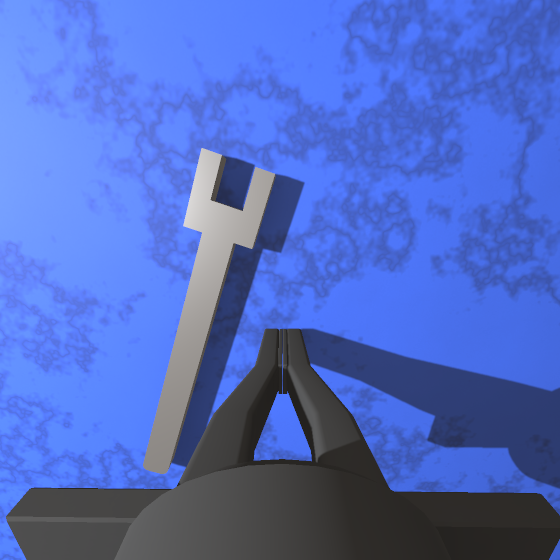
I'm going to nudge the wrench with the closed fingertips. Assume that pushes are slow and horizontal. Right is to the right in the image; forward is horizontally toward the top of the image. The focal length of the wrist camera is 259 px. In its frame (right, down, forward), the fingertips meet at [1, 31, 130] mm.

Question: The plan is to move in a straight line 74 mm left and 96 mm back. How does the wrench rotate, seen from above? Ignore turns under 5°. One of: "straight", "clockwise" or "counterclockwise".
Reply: straight

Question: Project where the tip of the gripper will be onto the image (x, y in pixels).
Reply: [157, 487]
